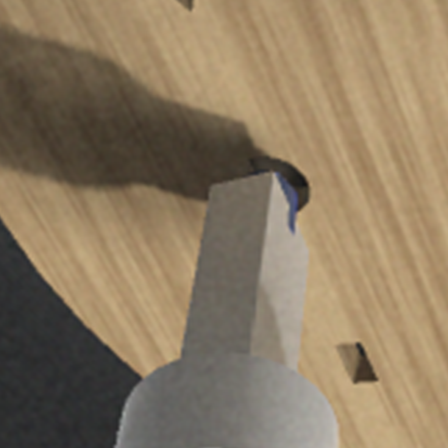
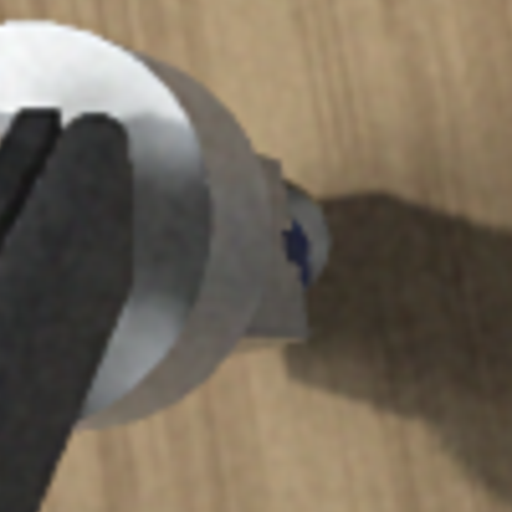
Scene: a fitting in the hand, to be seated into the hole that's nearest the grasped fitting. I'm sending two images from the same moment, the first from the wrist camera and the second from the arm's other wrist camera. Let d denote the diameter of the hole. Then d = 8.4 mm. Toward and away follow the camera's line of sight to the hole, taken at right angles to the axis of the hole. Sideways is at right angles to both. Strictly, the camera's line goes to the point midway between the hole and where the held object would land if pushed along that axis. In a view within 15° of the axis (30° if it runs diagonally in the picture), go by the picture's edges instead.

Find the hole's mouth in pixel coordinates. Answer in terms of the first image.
[273, 186]
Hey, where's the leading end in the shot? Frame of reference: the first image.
[264, 191]
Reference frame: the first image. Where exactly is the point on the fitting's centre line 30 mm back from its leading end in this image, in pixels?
[239, 374]
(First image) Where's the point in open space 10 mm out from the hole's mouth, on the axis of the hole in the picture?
[249, 245]
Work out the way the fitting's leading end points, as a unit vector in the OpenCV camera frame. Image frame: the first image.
[-0.07, -0.66, 0.75]
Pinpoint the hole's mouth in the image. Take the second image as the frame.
[264, 241]
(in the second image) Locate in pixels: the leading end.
[260, 262]
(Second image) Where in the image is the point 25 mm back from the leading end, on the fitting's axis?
[155, 246]
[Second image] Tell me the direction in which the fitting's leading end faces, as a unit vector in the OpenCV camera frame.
[0.12, 0.23, 0.97]
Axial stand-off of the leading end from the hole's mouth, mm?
2.9 mm
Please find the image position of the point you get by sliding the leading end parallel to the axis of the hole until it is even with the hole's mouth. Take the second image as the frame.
[262, 266]
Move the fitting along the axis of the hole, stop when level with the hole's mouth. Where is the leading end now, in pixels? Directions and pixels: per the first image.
[271, 174]
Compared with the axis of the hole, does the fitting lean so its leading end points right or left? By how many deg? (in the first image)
left, 8 degrees
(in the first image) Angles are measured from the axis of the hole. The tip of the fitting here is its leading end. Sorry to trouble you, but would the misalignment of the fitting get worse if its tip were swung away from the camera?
Yes
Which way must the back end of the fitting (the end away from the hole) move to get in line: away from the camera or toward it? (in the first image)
Away from the camera
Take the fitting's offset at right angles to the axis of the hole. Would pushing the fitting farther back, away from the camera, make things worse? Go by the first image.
No
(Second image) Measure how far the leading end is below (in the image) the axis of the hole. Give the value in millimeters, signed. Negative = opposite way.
1.6
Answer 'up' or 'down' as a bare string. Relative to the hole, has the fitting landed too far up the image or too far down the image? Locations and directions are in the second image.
down
